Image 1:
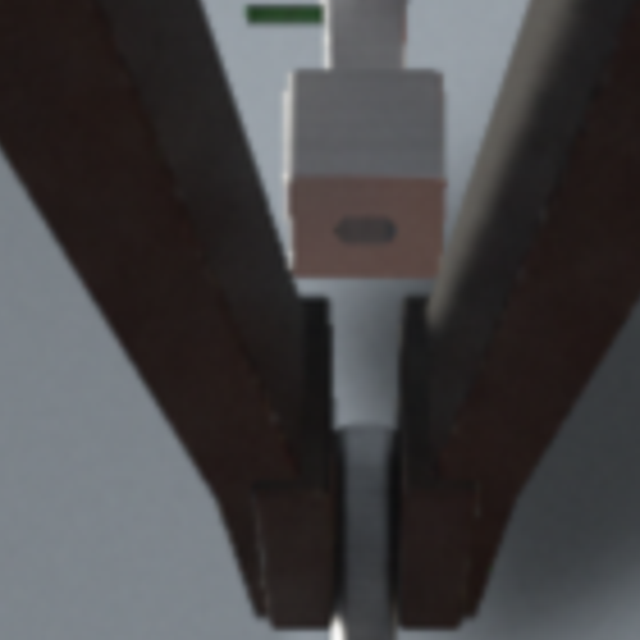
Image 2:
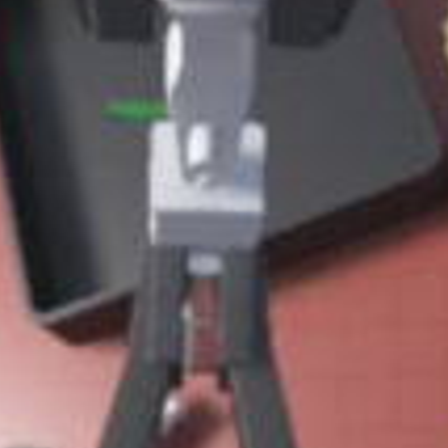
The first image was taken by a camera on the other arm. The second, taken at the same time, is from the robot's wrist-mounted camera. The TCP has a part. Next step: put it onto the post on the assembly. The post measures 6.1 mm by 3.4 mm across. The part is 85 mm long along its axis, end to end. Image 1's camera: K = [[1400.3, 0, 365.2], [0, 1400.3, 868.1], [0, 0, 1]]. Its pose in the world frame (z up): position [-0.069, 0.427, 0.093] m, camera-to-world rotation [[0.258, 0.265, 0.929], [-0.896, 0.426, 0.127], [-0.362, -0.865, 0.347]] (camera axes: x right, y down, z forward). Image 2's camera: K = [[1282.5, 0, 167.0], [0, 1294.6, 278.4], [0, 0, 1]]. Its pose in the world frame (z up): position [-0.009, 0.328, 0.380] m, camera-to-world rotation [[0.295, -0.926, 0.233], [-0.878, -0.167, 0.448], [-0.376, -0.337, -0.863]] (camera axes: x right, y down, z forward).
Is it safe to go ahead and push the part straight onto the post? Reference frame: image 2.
Yes. It's lined up and straight, so slide it straight on.
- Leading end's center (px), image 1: (365, 230)
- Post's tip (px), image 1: (365, 435)
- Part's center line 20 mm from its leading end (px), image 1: (365, 93)
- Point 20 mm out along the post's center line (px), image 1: (365, 278)
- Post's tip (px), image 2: (203, 264)
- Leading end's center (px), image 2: (205, 206)
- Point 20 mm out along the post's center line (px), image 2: (205, 221)
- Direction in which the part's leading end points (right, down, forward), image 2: [0.02, 0.34, 0.94]
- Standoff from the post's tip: 26.5 mm
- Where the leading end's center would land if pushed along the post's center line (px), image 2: (203, 264)
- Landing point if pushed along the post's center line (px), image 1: (365, 435)
